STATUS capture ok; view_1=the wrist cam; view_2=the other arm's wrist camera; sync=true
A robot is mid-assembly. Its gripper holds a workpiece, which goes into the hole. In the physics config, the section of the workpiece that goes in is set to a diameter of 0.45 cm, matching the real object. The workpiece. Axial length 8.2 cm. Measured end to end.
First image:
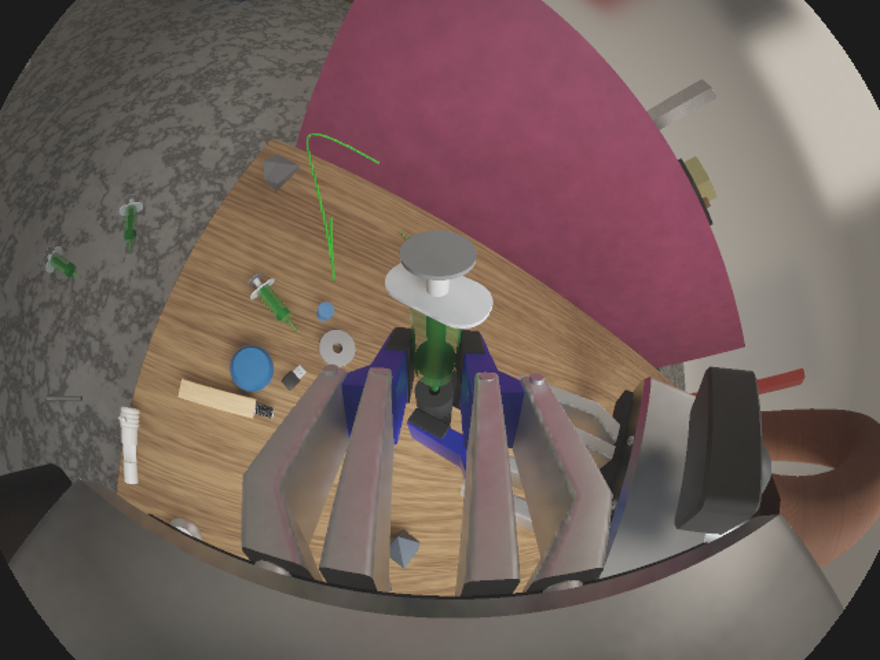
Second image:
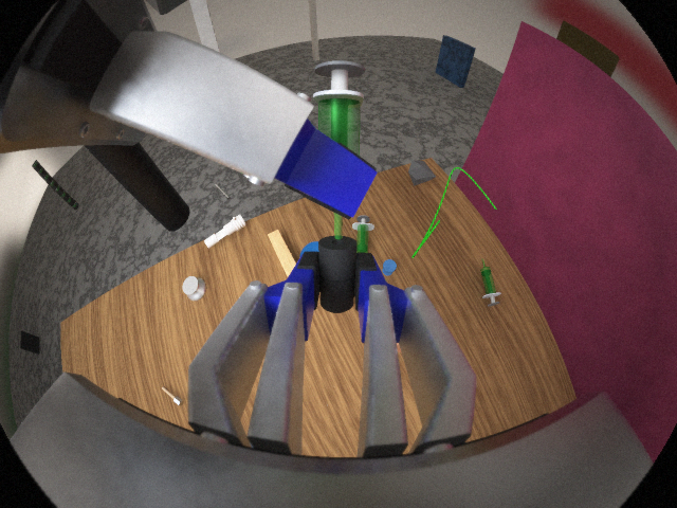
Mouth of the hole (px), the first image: (434, 390)
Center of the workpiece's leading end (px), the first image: (434, 387)
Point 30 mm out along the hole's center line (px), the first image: (433, 355)
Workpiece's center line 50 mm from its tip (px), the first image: (436, 322)
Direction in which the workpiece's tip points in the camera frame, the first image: [-0.02, 0.62, 0.78]
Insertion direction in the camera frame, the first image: [0.00, 0.64, 0.77]
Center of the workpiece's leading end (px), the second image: (338, 238)
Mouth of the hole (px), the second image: (337, 242)
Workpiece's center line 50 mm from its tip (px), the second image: (339, 134)
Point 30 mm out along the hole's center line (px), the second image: (338, 182)
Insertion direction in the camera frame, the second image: [-0.02, 0.91, 0.42]
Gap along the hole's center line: 2.4 mm
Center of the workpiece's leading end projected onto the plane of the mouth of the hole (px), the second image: (338, 242)
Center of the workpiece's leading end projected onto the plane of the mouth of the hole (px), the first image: (435, 390)
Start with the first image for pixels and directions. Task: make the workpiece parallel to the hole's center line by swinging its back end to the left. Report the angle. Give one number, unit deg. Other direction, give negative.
+1.3
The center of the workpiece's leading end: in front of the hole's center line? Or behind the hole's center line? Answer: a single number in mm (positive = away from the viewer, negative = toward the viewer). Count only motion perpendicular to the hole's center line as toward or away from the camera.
-0.1
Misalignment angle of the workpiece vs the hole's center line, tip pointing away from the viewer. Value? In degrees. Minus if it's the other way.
+1.3
